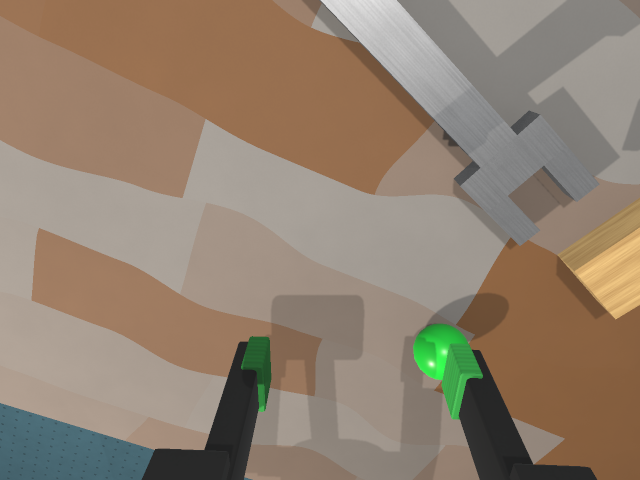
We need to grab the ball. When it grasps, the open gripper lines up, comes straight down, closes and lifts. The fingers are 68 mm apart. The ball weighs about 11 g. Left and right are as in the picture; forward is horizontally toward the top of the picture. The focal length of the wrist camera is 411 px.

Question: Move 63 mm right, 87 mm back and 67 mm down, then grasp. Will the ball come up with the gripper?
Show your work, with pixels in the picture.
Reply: Open fingertips: (394, 394) and (503, 398)
Their height above the table: 22 mm
Way in: clear.
Between the pads: nothing. They close 6 mm to the side of it.
Answer: No.

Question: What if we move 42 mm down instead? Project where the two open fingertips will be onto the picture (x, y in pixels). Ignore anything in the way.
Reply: (283, 298) and (424, 303)

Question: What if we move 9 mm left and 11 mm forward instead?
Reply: (245, 336) and (424, 342)

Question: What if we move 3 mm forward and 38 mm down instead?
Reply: (281, 297) and (426, 302)

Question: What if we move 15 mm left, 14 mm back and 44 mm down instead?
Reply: (255, 319) and (390, 323)

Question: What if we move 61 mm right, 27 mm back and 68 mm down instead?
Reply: (397, 314) and (518, 318)

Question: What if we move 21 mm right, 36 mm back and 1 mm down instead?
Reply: (324, 423) and (483, 430)

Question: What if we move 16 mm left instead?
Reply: (230, 357) and (403, 364)

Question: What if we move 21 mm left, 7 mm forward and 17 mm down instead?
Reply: (226, 315) and (387, 321)
